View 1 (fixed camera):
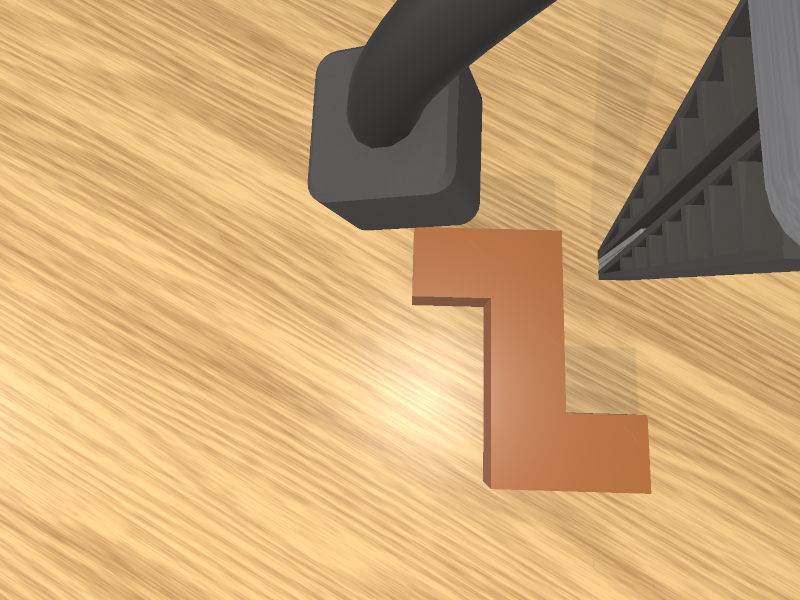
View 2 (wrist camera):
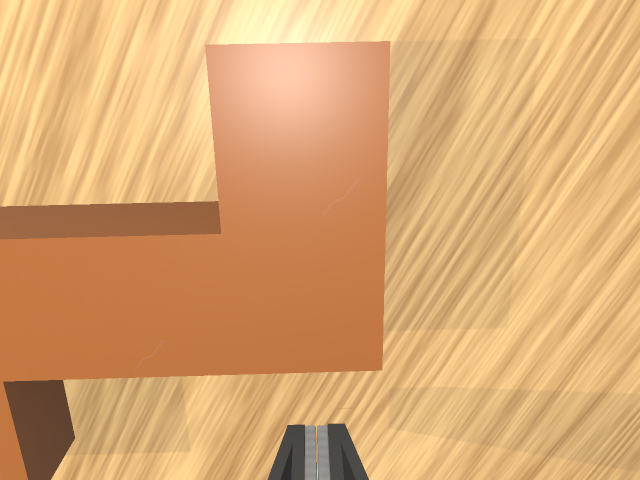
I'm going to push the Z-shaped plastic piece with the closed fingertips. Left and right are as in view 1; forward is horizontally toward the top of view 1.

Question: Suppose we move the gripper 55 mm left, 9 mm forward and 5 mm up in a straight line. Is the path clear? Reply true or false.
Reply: false
